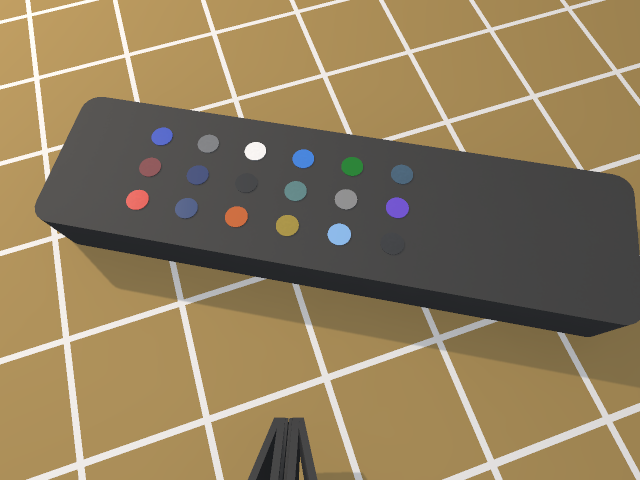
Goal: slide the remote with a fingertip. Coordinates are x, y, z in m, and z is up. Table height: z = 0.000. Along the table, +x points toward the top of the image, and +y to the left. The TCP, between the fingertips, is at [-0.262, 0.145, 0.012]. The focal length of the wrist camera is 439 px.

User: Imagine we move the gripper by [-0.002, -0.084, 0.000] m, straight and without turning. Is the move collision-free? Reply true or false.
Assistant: true
